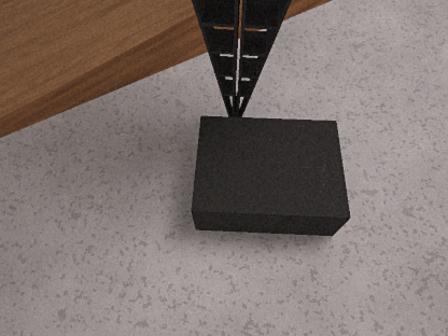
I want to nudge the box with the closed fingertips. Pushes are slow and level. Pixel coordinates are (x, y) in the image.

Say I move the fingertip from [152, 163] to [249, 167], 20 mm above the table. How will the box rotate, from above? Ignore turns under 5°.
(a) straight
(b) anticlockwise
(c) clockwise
a
